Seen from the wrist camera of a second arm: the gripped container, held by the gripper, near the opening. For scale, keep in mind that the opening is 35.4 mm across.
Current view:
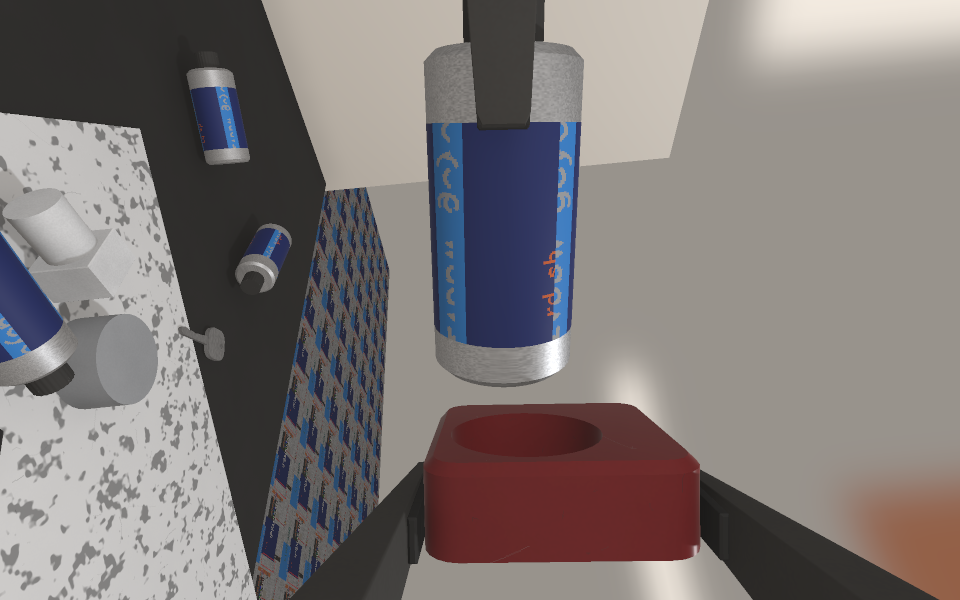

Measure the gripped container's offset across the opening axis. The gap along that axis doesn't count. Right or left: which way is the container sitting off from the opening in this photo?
left
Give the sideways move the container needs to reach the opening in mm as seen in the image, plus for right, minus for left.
+5 mm
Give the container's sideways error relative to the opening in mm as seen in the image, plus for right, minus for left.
-5 mm
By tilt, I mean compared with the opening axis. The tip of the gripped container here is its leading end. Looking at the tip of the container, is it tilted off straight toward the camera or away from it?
Away
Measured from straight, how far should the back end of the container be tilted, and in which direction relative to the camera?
16.7°, away from the camera
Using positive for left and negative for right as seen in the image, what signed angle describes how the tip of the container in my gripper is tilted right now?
1.5°
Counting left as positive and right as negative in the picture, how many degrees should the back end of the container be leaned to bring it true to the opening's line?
1.5°
